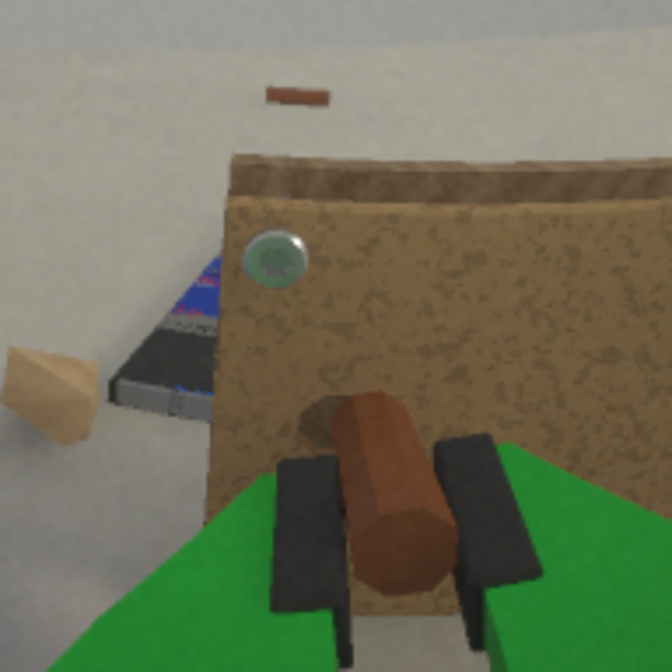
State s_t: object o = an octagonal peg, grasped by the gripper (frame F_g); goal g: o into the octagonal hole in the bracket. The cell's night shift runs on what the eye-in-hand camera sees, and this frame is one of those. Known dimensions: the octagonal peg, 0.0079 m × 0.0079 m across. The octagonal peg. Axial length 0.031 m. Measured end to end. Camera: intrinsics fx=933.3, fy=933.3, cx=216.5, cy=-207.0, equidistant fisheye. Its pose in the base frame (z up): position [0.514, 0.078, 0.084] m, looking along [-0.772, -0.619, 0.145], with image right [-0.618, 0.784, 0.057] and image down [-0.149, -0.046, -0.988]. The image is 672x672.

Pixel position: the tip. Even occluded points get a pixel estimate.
[369, 425]

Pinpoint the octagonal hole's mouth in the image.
[338, 428]

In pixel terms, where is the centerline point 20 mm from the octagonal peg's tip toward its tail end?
[390, 499]

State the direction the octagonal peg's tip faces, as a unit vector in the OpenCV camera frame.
[0.06, 0.32, 0.95]

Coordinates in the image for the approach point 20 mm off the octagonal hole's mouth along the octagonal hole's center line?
[345, 532]

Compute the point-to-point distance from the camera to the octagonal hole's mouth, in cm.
10.8 cm

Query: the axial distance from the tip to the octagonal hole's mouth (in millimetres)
1.8

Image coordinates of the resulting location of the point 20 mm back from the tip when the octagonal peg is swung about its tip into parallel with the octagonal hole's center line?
[384, 531]

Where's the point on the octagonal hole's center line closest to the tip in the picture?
[339, 436]

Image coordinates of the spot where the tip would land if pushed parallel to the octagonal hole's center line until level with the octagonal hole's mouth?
[368, 418]

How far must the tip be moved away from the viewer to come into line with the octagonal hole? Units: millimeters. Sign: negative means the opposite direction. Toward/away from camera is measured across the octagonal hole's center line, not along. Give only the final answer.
0.9

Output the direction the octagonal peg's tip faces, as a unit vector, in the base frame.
[-0.82, -0.55, -0.17]

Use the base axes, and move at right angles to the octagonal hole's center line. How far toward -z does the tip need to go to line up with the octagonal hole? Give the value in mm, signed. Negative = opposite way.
1.5

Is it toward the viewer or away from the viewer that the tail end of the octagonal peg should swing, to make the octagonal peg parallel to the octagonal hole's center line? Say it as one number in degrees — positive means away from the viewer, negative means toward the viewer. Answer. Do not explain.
9.7

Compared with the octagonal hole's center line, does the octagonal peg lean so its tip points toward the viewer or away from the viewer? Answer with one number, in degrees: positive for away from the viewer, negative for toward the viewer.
9.7

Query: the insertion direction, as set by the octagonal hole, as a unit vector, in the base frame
[-0.83, -0.55, 0.00]
